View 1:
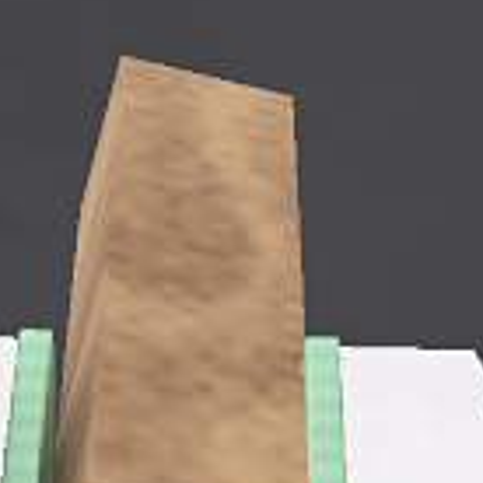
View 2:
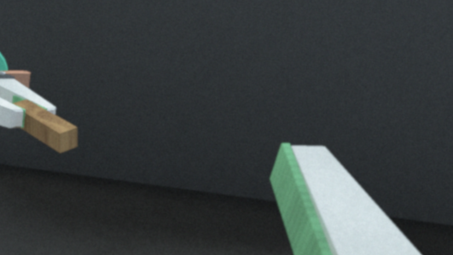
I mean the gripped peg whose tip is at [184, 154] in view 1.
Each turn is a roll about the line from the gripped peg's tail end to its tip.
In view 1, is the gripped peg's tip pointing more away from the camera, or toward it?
Away

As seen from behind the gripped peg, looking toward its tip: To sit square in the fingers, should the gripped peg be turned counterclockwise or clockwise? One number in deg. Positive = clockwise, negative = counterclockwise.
-13

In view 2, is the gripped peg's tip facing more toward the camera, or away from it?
Toward
